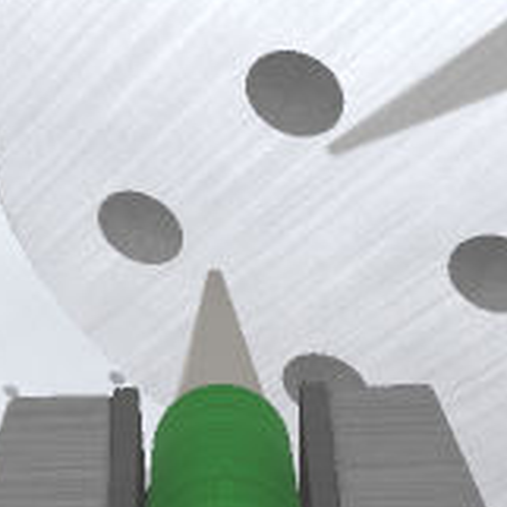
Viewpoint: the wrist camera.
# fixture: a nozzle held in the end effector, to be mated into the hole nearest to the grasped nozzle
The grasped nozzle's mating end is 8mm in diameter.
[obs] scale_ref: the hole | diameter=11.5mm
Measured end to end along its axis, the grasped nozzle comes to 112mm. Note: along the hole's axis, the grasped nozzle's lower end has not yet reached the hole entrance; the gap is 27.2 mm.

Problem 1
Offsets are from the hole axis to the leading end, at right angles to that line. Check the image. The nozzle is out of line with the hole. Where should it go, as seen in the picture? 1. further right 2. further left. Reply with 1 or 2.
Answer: 2
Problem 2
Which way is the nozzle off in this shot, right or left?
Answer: It's off to the right.
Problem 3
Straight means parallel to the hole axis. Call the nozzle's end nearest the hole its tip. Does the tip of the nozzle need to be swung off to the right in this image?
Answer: Yes.
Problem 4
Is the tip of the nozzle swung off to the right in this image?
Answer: No.
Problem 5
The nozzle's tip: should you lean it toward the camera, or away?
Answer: toward
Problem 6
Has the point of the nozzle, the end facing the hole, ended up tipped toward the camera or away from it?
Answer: Away from it
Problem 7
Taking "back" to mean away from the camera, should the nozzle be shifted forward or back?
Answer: forward
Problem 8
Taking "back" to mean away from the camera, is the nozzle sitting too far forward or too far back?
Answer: too far back
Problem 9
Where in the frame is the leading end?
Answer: [214, 276]
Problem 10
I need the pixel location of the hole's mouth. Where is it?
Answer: [294, 94]
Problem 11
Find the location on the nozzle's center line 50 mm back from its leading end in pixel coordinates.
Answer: [221, 442]
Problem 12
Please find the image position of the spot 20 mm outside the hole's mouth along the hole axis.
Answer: [235, 198]
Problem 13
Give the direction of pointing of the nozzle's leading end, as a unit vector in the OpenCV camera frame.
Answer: [0.04, -0.16, 0.99]
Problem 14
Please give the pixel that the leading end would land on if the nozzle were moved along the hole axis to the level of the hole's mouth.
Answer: [295, 128]
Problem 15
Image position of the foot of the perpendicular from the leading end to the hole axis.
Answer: [211, 241]
